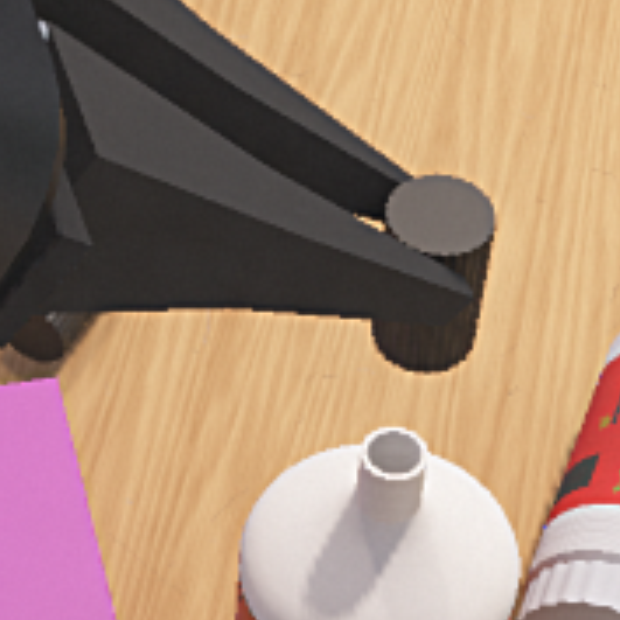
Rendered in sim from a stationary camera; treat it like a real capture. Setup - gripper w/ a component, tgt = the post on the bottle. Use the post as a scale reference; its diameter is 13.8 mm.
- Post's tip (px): x=394, y=452
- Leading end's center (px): x=423, y=333
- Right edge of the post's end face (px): x=428, y=457
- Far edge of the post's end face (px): x=398, y=426
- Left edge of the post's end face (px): x=360, y=448
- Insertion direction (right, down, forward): [-0.04, 0.53, 0.85]
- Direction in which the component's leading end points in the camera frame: [-0.05, 0.52, 0.85]
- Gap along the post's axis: 35.2 mm
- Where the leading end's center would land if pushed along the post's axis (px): x=405, y=452

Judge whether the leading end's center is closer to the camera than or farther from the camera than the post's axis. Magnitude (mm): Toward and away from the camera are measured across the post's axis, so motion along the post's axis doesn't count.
0.4 mm farther

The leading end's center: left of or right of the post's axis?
Right

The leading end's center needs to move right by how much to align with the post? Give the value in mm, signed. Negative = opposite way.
-2.2
